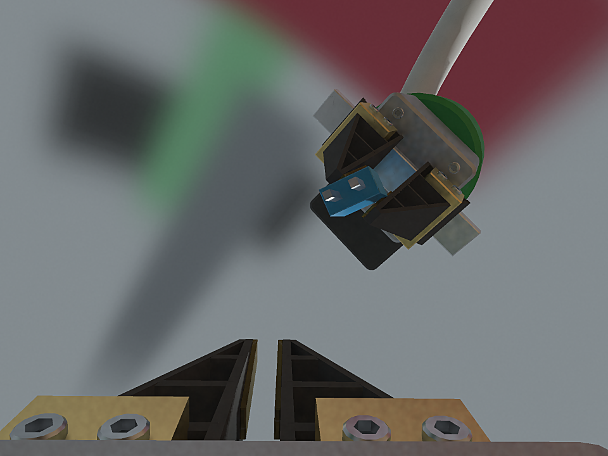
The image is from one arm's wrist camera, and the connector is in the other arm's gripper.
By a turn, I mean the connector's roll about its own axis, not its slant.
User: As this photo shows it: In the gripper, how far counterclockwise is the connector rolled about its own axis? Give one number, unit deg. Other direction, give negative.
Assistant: -20
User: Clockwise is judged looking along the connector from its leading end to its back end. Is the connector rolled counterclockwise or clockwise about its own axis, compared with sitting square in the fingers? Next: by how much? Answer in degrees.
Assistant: Clockwise, 20°
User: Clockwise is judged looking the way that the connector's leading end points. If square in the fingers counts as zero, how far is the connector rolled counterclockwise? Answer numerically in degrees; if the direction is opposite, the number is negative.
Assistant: +20
